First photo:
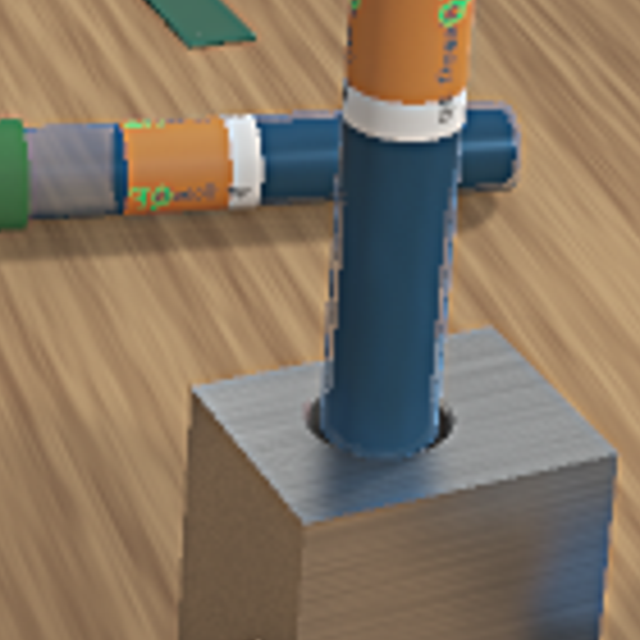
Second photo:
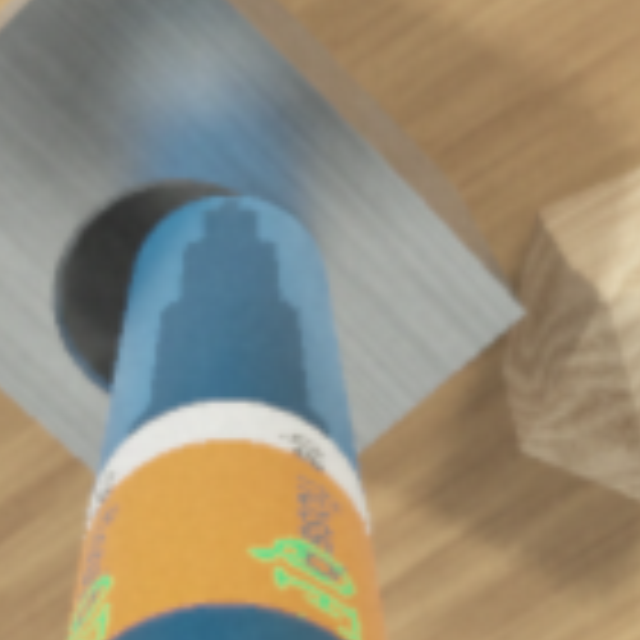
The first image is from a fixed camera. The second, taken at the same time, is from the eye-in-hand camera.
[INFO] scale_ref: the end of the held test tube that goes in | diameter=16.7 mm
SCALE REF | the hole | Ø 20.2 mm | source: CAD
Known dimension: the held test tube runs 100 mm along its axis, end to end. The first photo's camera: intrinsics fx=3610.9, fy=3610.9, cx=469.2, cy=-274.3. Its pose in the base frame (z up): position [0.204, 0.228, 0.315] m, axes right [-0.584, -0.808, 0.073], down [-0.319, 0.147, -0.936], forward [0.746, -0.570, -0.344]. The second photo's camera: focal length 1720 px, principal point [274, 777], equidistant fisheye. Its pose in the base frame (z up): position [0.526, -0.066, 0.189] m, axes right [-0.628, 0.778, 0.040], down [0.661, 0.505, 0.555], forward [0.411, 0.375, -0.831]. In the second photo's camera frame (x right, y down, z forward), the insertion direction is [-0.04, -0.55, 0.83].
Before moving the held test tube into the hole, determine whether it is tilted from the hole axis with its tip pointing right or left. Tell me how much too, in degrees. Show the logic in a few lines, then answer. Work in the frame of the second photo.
Tip at [230, 285]
50 mm back along its center line: [228, 537]
If it were straight, that would be at [244, 536]
The difference has a component of 16.7 px left
At about 16.83 px/mm, that's 16.7 / 16.83 = 1.0 mm
Its rear end leans asin(1.0 / 50) = 1° that way, so its tip points right
So: 1 degree right

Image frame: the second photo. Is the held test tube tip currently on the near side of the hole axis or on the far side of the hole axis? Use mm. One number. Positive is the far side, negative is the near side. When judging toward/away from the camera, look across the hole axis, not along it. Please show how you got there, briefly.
The second photo: tip at [230, 285], hole at [177, 298]
The first photo: tip at [377, 431], hole at [378, 416]
Let g be the gap along the axis, d the offset away from the second photo's camera, and s the offset to the right in the second photo
s ≈ 4.5 mm
In the second photo it looks -1.3 mm out along the axis: 0.31 g + 0.95 d - 0.05 s = -1.3
In the first photo it looks -2.2 mm out along the axis: 0.86 g + 0.13 d - 0.5 s = -2.2
Solving: g = 0.2 mm, d = -1.2 mm
So: -1.2

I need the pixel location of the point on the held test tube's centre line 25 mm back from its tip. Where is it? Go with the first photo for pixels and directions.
[390, 273]

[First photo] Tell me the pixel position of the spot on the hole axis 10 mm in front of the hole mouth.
[383, 354]

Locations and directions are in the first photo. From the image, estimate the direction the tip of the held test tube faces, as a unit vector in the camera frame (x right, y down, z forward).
[-0.08, 0.94, 0.33]

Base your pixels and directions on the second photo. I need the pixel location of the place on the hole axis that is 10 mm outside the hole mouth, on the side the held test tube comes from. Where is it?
[176, 336]

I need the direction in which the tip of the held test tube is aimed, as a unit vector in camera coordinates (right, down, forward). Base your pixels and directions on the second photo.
[-0.02, -0.56, 0.83]

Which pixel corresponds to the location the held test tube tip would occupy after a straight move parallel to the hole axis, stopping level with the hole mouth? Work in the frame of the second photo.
[230, 284]

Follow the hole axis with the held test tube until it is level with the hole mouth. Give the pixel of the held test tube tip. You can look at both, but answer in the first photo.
[377, 433]
